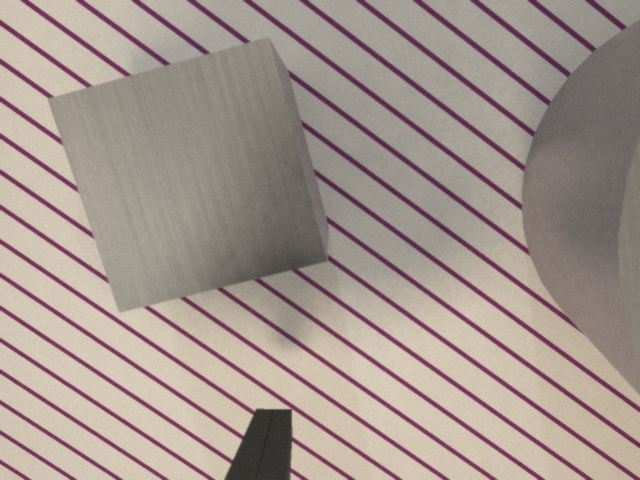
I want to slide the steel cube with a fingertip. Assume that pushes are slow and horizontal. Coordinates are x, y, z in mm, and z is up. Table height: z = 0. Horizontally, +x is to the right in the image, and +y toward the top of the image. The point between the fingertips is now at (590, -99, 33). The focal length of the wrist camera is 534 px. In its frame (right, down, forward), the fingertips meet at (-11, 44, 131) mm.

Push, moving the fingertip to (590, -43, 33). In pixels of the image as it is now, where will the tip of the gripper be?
(270, 191)

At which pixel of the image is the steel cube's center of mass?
(214, 175)

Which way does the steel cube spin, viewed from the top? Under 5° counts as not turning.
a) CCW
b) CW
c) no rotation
a

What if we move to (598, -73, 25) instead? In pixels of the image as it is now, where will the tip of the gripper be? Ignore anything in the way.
(305, 308)

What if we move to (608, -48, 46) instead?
(352, 223)

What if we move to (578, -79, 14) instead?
(235, 320)

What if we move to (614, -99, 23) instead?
(368, 402)

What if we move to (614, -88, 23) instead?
(370, 364)
